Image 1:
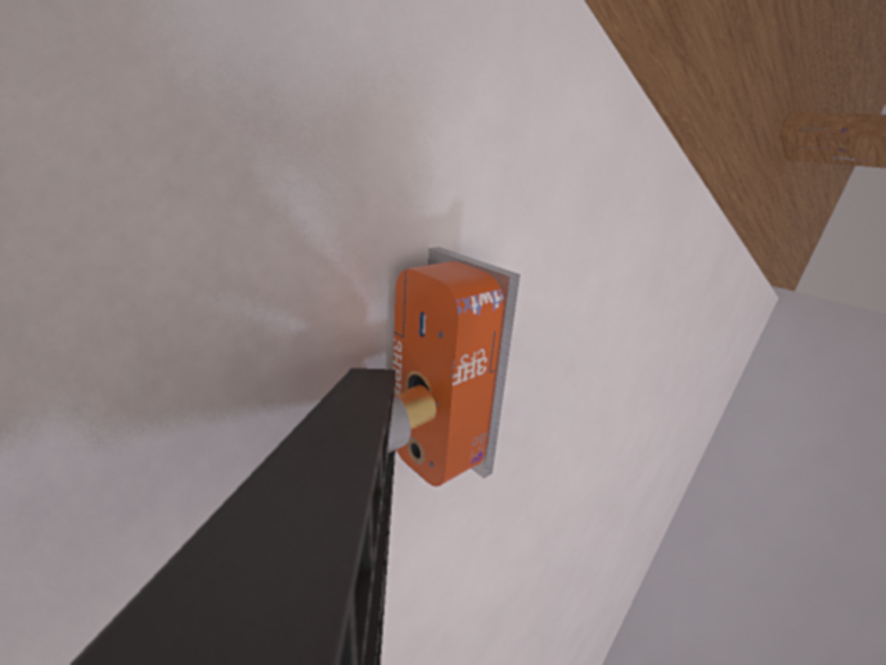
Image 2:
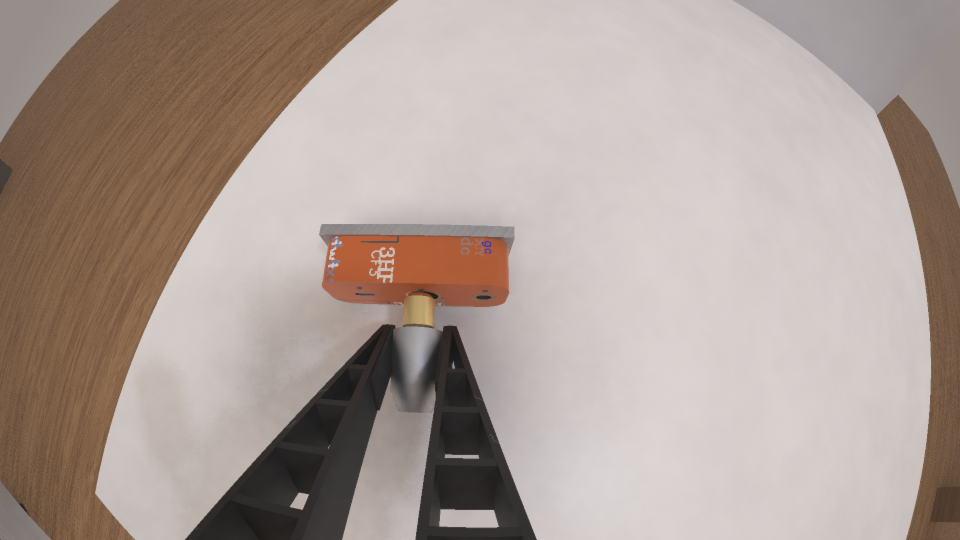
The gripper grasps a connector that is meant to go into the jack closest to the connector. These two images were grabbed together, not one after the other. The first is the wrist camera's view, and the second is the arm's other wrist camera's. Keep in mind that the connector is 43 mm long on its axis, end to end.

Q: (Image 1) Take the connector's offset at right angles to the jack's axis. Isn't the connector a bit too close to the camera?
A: Yes
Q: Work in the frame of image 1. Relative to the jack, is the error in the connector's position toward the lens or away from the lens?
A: Toward the lens
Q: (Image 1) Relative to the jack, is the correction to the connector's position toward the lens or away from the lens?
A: Away from the lens
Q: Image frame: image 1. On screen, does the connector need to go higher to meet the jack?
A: Yes
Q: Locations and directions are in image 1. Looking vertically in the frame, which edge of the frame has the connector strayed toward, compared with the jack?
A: The bottom edge
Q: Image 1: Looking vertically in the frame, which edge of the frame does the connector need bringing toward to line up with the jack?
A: The top edge
